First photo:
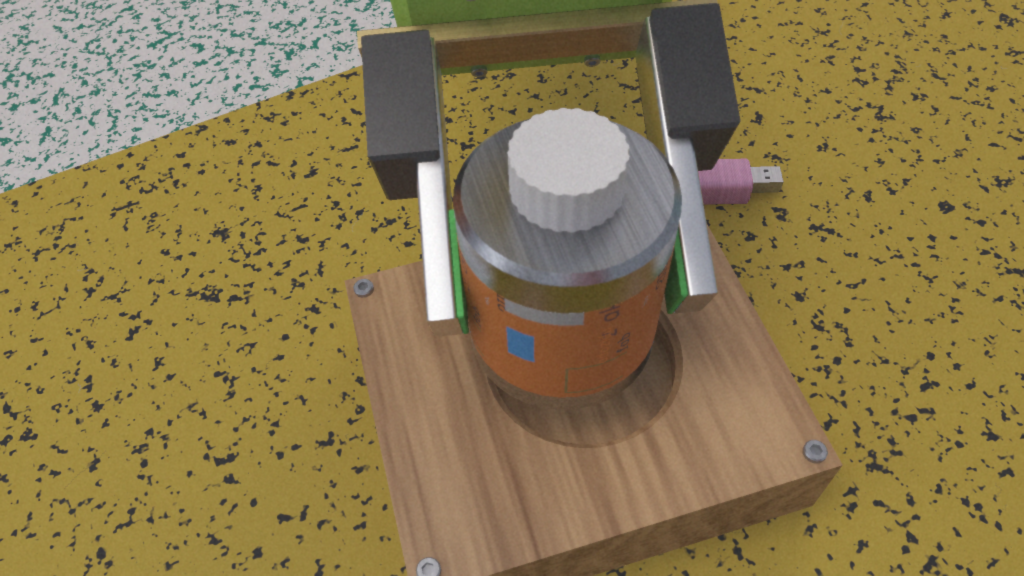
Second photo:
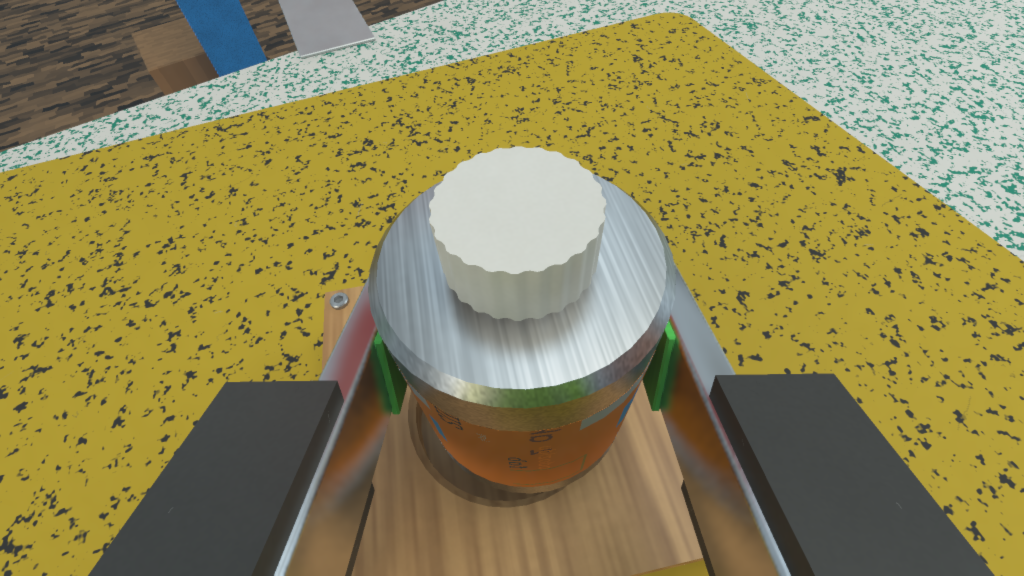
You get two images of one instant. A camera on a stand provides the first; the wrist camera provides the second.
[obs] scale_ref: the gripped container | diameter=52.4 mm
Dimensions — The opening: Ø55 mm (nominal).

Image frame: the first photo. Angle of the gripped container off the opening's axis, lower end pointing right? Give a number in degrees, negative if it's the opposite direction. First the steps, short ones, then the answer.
Lower end at (561, 331)
50 mm back along its center line: (565, 219)
If it were straight, that would be at (562, 220)
The difference has a component of 3.0 px right
At about 4.19 px/mm, that's 3.0 / 4.19 = 0.7 mm
Its tail end leans asin(0.7 / 50) = 1° that way, so its lower end points left
Answer: -1
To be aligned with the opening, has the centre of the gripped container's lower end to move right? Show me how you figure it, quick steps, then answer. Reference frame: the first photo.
Lower end at (561, 331), opening at (583, 356)
Gap along the axis ≈ 11.4 mm
Pushed straight in, it lands at (561, 351)
Its miss has a component of 22.0 px left
Scale that way ≈ 3.35 px/mm
Offset = 22.0 / 3.35 = 6.6 mm
Answer: Yes
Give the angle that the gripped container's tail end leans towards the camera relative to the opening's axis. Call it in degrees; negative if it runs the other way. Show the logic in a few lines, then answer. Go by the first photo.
If it were straight, the gripped container would be seen about 32° from end-on
It's seen about 32° from end-on
Its tail end leans 32 - 32 = 0°
Answer: 0
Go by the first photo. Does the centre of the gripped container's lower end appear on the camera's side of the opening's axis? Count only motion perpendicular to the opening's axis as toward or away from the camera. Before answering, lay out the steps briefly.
The first photo: lower end at (561, 331), opening at (583, 356)
The second photo: lower end at (526, 394), opening at (505, 401)
Let g be the gap along the axis, d the offset away from the first photo's camera, and s the offset to the right in the first photo
s ≈ -6.6 mm
In the first photo it looks 6.8 mm out along the axis: 0.5 g + 0.86 d + 0.02 s = 6.8
In the second photo it looks 1.3 mm out along the axis: 0.37 g - 0.9 d + 0.24 s = 1.3
Solving: g = 11.3 mm, d = 1.5 mm
Answer: No
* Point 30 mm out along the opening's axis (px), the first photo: (586, 300)
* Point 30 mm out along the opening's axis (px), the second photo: (500, 355)
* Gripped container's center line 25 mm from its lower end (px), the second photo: (524, 352)
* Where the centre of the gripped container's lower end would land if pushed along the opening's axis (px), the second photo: (526, 408)
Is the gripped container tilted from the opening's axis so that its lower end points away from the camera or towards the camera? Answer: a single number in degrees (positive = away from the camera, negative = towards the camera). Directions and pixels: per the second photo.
0
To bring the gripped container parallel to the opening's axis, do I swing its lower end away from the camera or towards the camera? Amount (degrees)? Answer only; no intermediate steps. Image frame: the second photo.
0°
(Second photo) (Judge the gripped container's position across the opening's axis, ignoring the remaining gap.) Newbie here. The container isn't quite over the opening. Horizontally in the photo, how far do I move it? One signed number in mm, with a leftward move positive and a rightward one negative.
+6.1 mm
